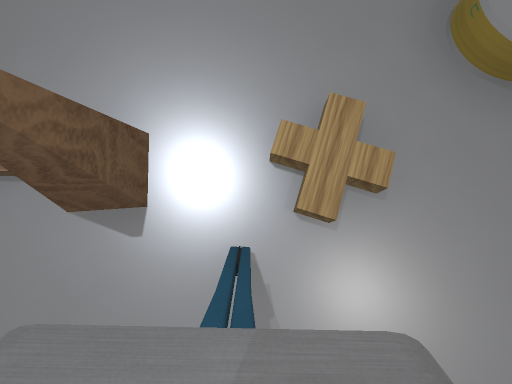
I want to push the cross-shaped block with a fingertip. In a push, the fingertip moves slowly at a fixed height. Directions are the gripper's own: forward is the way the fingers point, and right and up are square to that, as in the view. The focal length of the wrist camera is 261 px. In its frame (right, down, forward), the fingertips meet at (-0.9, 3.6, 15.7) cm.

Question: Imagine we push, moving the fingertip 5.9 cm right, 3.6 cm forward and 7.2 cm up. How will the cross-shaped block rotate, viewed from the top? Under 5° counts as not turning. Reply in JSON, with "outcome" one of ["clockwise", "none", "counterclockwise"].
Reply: {"outcome": "clockwise"}
